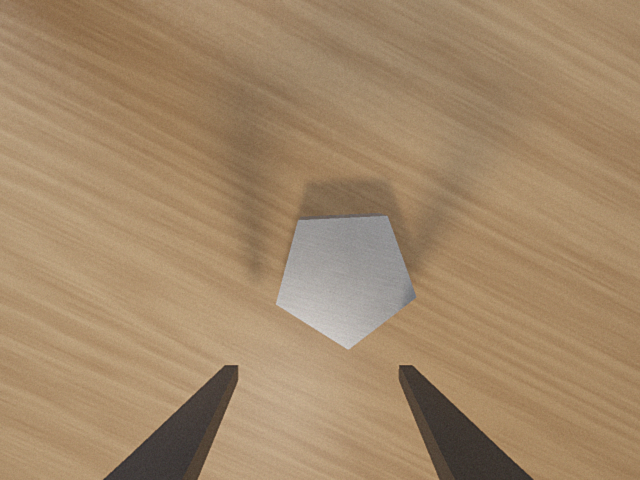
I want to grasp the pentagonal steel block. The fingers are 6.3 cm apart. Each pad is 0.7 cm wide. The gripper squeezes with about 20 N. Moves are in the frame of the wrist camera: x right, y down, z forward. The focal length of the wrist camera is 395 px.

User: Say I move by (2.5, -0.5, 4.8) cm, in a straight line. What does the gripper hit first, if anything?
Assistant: The table

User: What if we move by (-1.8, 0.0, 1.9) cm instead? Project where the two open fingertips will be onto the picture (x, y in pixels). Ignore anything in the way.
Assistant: (205, 357) and (348, 357)

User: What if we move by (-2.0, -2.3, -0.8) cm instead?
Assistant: (179, 317) and (349, 317)
